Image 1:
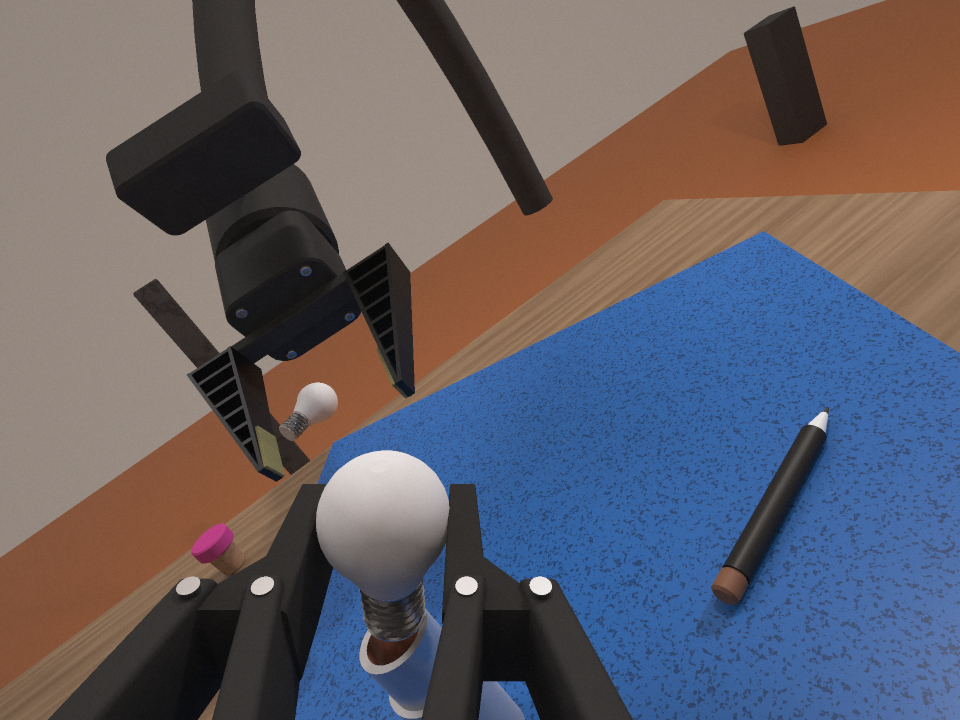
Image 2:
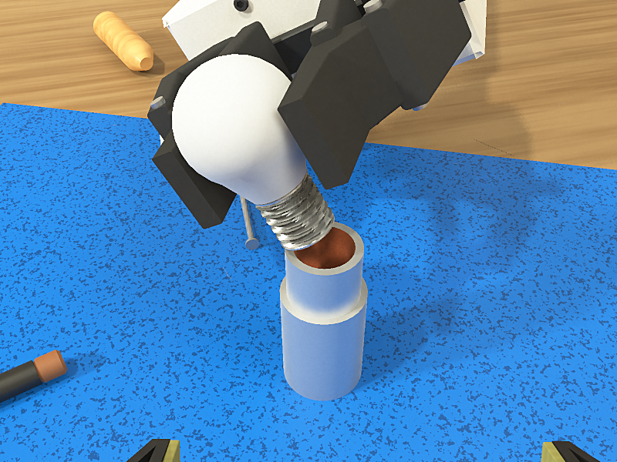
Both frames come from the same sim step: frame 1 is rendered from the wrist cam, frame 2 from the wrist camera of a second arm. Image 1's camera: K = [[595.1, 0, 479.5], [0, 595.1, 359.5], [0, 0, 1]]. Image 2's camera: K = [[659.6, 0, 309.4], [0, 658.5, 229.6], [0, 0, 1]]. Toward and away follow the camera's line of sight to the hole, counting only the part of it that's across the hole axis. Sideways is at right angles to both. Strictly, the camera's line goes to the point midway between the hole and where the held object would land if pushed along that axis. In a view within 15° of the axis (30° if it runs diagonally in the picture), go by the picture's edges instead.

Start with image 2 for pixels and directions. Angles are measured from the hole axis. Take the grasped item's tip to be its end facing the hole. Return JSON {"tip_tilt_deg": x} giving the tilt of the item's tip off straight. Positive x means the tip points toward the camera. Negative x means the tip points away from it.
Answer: {"tip_tilt_deg": 9}

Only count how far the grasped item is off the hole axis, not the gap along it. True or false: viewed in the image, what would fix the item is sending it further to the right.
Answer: True

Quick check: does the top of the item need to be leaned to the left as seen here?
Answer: No.
